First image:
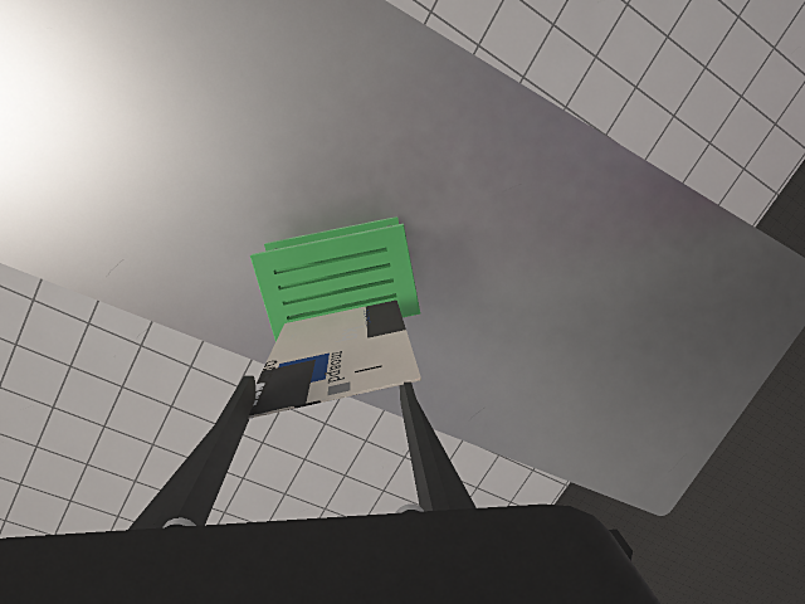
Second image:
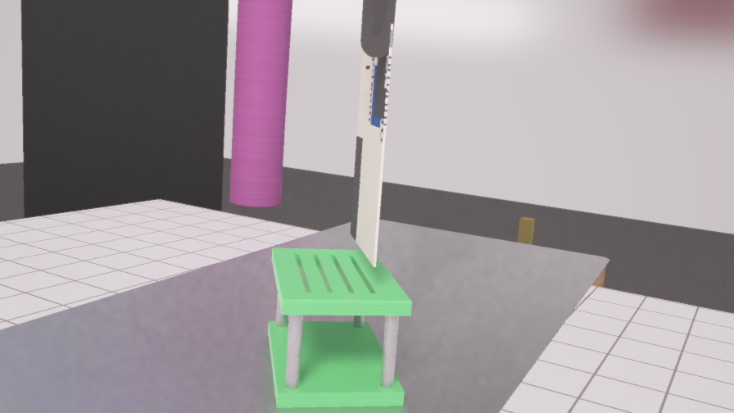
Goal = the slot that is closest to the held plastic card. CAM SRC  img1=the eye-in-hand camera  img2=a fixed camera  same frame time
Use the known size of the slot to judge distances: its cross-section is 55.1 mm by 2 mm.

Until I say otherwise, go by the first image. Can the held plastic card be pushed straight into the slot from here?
Yes. It's lined up and straight, so slide it straight in.
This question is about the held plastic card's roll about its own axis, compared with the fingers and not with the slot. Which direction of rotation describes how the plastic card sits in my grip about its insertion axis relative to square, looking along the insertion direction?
Counterclockwise
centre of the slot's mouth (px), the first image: (342, 306)
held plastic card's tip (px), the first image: (341, 312)
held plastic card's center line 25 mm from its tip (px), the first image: (339, 329)
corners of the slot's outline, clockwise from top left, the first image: (287, 316), (395, 293), (396, 297), (288, 320)
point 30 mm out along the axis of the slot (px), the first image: (340, 326)
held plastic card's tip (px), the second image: (361, 249)
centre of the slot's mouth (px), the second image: (360, 272)
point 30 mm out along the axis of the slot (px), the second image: (365, 199)
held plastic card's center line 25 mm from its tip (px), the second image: (366, 187)
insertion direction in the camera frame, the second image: [-0.07, 0.98, 0.17]
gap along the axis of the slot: 9.7 mm
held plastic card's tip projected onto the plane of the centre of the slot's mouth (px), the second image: (360, 272)
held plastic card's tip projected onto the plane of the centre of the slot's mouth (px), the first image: (342, 306)
